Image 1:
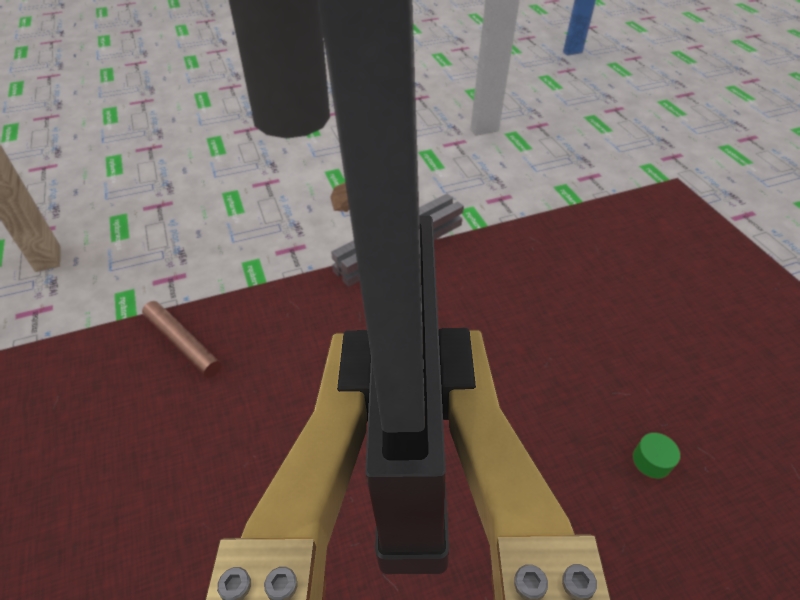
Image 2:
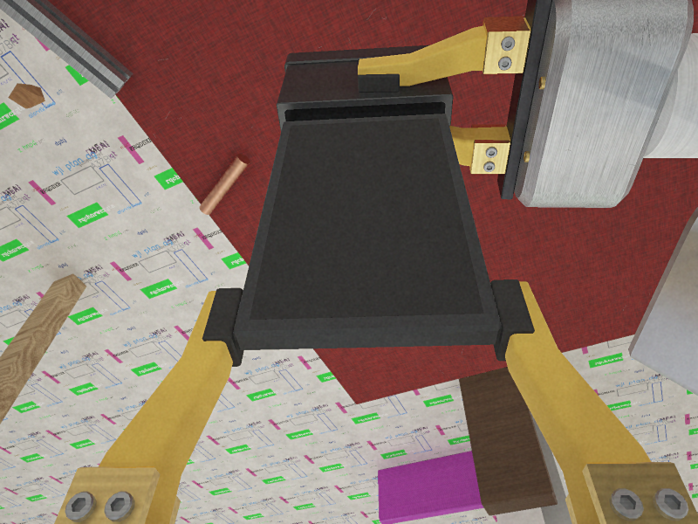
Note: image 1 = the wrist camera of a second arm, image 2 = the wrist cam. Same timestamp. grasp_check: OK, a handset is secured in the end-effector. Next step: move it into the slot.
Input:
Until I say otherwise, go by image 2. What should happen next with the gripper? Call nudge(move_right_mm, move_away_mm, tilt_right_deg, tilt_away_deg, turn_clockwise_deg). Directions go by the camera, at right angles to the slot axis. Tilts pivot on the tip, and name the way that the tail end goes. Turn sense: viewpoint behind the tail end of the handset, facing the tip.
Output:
nudge(0.1, 0.0, 0, 0, 0)
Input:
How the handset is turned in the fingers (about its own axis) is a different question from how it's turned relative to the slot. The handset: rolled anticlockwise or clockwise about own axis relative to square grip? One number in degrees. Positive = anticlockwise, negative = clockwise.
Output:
0
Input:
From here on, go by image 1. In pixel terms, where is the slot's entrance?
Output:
[405, 320]
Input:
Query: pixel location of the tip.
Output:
[403, 294]
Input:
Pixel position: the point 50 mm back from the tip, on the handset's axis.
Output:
[389, 88]
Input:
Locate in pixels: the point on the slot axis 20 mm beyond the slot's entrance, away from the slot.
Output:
[401, 260]
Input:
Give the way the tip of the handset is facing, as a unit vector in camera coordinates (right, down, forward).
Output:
[0.05, 0.67, 0.74]
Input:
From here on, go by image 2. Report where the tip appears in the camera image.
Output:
[364, 124]
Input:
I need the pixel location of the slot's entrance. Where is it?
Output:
[364, 115]
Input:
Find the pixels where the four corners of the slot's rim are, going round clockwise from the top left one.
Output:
[284, 109], [445, 101], [444, 120], [287, 128]
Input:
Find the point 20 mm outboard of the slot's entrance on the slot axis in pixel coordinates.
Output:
[364, 137]
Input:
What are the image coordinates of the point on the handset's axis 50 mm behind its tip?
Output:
[364, 191]
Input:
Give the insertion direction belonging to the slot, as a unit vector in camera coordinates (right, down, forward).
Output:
[0.02, -0.69, 0.73]
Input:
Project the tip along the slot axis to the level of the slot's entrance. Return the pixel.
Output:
[364, 115]
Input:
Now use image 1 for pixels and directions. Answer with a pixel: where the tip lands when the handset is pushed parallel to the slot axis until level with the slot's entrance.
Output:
[405, 319]
